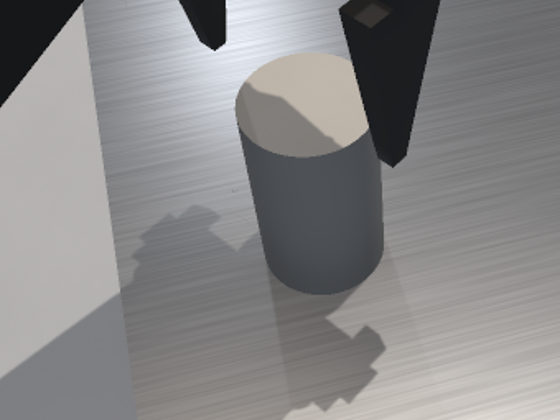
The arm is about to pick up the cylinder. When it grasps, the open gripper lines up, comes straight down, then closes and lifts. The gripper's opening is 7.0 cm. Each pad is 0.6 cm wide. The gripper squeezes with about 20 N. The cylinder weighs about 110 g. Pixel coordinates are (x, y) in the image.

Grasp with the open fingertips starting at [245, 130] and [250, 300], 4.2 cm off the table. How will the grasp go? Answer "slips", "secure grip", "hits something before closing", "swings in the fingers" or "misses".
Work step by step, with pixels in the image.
Way in: clear.
The fingers overlap it by 3.5 cm from their tips.
They meet a corner or a slope.
That's too steep for friction to hold.
Answer: slips
